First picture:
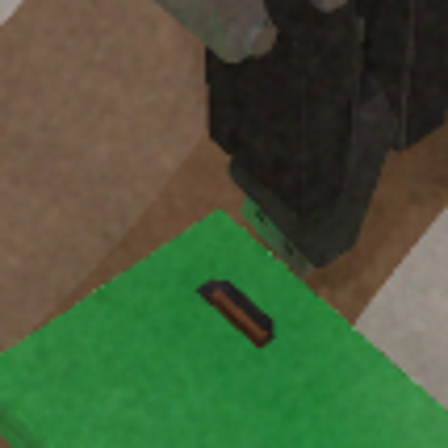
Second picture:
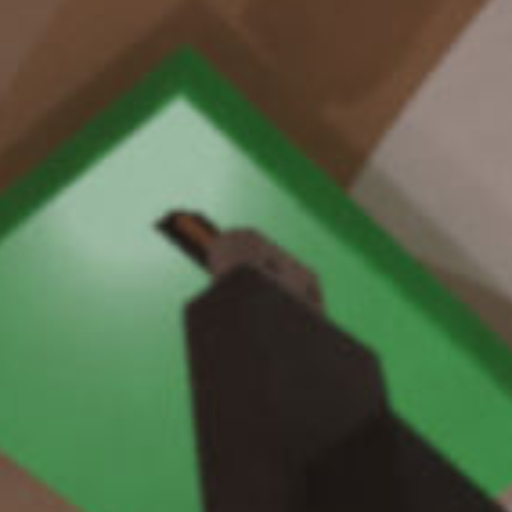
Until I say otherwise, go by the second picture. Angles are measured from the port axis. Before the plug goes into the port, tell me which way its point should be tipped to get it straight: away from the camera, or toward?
Away
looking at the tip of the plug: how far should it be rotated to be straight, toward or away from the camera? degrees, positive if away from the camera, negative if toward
+8°
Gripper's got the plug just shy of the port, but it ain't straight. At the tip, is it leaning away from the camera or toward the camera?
Toward
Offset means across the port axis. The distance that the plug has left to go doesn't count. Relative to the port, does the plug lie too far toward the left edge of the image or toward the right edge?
It lies too far toward the right edge.
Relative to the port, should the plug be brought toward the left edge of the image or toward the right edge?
It should be brought toward the left edge.
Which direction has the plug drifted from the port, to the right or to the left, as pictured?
It has drifted to the right.
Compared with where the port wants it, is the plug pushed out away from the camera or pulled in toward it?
Pulled in
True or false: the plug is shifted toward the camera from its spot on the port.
True
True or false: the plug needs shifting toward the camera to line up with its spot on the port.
False
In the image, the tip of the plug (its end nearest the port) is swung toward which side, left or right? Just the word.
left
